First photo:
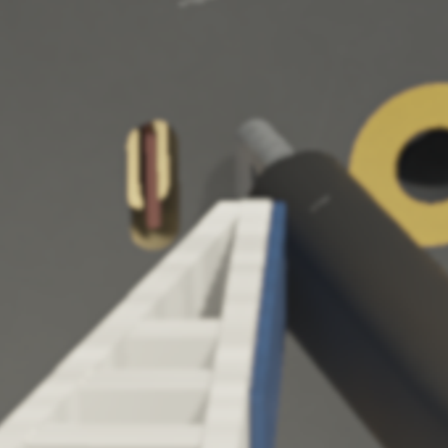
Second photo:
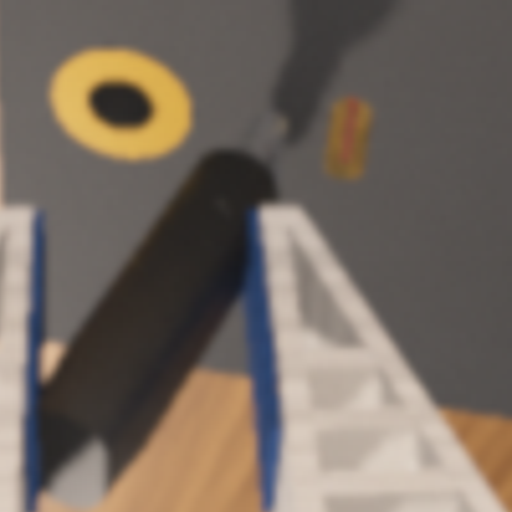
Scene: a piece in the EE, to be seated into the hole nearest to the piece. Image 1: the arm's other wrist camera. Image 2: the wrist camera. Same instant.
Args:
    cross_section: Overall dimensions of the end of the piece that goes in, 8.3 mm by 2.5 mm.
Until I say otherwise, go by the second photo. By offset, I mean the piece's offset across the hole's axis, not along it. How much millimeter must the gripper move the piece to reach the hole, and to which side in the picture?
6 mm to the right
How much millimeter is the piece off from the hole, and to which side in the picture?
6 mm to the left
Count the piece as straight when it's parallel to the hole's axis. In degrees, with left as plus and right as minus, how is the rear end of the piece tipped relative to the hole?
+13.6°
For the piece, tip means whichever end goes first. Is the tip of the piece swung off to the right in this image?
Yes.
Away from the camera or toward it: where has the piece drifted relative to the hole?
Away from it
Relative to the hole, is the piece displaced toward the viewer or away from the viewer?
Away from the viewer
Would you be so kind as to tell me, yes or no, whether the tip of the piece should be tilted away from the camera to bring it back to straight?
No
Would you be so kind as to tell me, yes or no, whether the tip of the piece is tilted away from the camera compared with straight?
Yes
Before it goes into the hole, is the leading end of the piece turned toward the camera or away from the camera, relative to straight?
away
